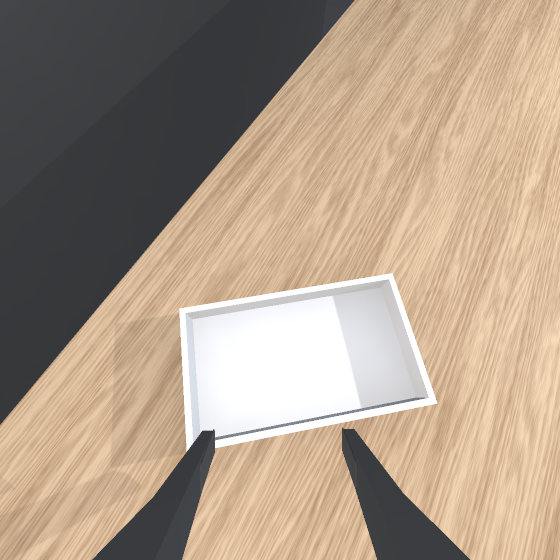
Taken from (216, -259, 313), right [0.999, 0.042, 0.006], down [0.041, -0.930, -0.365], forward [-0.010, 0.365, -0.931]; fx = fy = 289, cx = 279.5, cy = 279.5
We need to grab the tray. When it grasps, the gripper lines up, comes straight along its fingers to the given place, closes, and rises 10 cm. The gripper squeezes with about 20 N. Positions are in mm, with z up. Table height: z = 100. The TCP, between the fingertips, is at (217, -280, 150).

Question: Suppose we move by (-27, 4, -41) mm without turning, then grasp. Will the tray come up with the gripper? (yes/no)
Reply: no

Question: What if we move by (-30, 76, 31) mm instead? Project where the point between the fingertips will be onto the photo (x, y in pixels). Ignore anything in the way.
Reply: (224, 271)

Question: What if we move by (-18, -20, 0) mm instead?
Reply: (238, 484)
